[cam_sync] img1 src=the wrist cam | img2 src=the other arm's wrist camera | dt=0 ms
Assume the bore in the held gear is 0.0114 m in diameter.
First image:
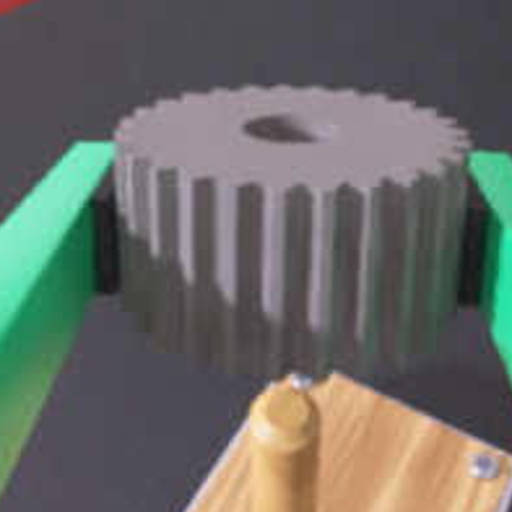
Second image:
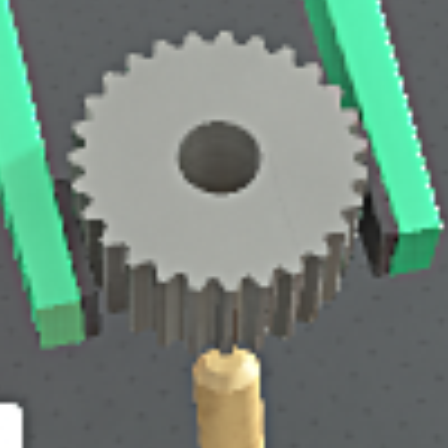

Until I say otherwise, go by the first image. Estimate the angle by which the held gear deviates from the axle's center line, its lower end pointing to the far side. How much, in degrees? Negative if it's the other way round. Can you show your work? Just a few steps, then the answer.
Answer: Lower end at [287, 291]
20 mm back along its center line: [291, 134]
If it were straight, that would be at [288, 172]
The difference has a component of 49.2 px to the far side
At about 6.06 px/mm, that's 49.2 / 6.06 = 8.1 mm
Its tail end leans asin(8.1 / 20) = 24° that way, so its lower end points to the near side
Final answer: -24

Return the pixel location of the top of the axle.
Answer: [285, 410]

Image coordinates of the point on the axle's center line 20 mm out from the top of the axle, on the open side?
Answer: [286, 323]

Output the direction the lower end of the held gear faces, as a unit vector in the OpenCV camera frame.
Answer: [-0.01, 0.95, 0.31]

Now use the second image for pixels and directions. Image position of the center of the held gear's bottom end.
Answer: [215, 230]

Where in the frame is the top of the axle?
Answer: [225, 359]

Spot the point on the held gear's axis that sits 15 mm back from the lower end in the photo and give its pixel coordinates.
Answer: [218, 178]

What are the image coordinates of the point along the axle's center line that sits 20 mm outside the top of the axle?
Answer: [217, 260]

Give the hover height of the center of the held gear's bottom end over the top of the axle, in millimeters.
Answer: 26.0

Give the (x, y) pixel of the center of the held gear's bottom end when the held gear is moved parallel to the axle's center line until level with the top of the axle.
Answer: [225, 361]

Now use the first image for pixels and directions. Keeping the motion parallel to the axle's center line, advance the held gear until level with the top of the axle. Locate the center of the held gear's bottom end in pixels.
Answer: [286, 407]

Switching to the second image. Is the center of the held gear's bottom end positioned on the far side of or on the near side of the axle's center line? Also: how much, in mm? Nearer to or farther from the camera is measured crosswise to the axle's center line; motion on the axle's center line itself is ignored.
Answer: 0.4 mm to the near side
